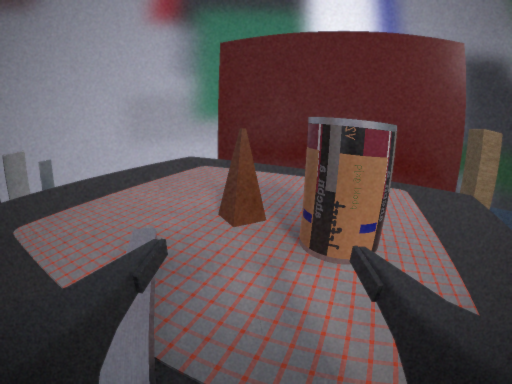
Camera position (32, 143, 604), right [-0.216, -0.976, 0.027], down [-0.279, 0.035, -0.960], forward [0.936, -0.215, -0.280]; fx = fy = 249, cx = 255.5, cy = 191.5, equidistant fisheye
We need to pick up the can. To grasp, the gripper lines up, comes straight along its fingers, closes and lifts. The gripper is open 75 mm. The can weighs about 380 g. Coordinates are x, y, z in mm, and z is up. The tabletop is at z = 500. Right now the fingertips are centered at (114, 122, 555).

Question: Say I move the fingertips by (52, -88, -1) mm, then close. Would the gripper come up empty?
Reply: Yes

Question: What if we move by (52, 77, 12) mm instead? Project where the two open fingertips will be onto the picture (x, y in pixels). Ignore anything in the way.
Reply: (62, 190) and (164, 194)

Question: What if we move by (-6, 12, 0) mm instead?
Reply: (135, 254) and (331, 265)
